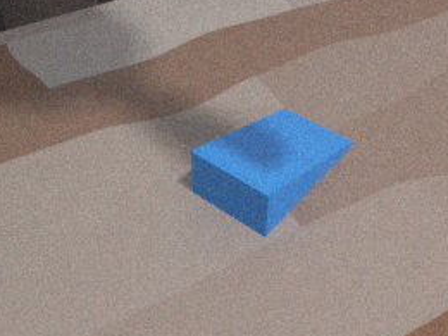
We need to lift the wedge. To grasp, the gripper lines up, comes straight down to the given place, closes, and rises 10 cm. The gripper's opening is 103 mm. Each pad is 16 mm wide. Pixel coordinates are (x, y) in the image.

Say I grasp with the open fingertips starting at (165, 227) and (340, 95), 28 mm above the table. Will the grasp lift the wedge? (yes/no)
no
